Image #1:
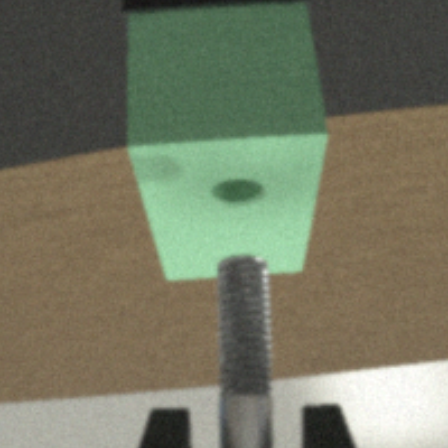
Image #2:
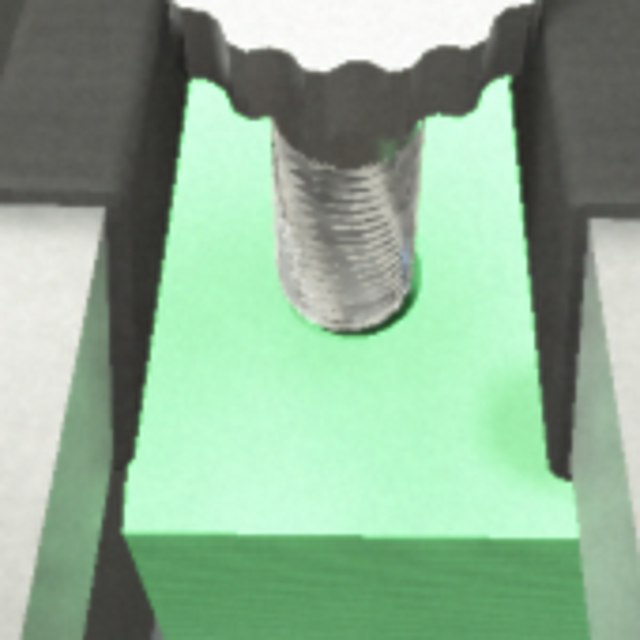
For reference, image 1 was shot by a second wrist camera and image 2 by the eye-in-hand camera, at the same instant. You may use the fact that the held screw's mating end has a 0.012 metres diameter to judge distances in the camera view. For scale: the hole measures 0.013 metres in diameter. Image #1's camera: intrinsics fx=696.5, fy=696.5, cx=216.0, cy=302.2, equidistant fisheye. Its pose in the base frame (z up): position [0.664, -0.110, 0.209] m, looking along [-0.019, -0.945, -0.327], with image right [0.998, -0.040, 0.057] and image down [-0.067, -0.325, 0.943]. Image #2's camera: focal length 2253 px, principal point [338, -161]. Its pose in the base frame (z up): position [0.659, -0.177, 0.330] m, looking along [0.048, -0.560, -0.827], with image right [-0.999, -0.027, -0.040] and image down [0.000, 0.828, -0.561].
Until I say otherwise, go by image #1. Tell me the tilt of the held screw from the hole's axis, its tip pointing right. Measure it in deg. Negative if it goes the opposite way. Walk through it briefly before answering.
Tip at [242, 263]
30 mm back along its center line: [245, 395]
If it were straight, that would be at [252, 395]
The difference has a component of 6.6 px left
At about 4.73 px/mm, that's 6.6 / 4.73 = 1.4 mm
Its rear end leans asin(1.4 / 30) = 3° that way, so its tip points right
Final answer: 3

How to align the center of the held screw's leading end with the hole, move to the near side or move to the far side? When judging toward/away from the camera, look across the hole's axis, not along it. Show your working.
Image #1: tip at [242, 263], hole at [236, 193]
Image #2: tip at [344, 267], hole at [355, 269]
Let g be the gap along the axis, d the offset away from image #1's camera, and s the offset to the right in image #1
s ≈ 0.1 mm
In image #1 it looks 15.8 mm out along the axis: 0.88 g + 0.47 d = 15.8
In image #2 it looks 0.2 mm out along the axis: 0.4 g + 0.92 d + 0.07 s = 0.2
Solving: g = 23.2 mm, d = -9.9 mm
Final answer: far side
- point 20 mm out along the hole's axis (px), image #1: [242, 267]
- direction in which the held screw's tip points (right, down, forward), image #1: [-0.01, -0.95, 0.33]
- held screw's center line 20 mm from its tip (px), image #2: [346, 165]
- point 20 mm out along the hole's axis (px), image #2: [347, 179]
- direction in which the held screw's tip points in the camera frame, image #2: [-0.01, 0.56, 0.83]
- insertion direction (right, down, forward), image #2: [0.04, 0.56, 0.83]
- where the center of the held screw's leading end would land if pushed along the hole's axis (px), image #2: [353, 366]
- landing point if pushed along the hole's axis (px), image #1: [235, 174]
